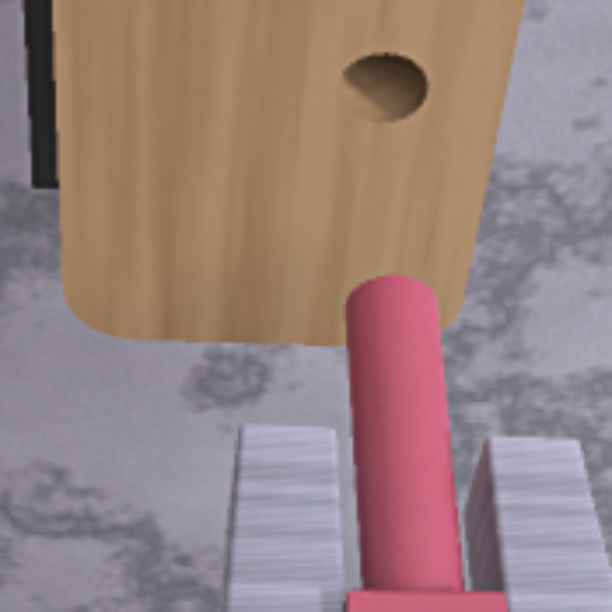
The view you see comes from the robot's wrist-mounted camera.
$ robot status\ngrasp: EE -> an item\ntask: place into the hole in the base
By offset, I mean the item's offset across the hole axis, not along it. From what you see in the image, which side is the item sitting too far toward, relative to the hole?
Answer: The left
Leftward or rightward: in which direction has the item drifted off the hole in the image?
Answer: Leftward
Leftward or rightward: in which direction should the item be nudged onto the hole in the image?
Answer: Rightward
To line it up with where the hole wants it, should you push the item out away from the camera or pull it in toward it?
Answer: Pull in
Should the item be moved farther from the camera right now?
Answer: No
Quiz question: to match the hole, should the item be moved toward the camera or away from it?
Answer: Toward it
